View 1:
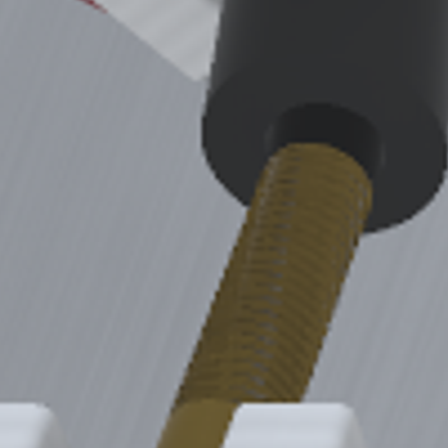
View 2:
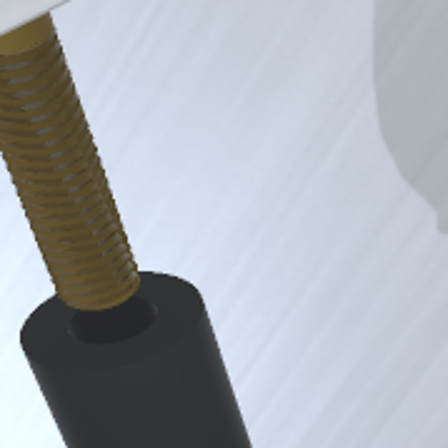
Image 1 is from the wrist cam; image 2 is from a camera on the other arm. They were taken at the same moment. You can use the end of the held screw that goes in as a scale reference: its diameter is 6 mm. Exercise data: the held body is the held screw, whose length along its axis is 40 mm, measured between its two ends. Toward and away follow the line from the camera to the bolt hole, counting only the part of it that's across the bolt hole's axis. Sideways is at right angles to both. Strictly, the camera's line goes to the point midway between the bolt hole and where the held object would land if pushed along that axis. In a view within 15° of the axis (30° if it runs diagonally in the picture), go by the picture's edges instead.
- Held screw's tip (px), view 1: [319, 182]
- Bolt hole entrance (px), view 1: [326, 148]
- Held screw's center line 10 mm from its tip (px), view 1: [276, 300]
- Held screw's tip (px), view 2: [99, 286]
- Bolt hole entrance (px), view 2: [112, 319]
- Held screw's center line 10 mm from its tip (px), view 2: [57, 173]
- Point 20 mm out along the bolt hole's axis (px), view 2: [14, 67]
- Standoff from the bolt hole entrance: 3 mm
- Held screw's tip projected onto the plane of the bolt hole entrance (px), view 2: [112, 320]
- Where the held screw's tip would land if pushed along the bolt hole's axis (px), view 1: [324, 147]

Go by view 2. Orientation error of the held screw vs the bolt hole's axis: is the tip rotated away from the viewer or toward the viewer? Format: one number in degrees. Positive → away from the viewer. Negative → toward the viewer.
8
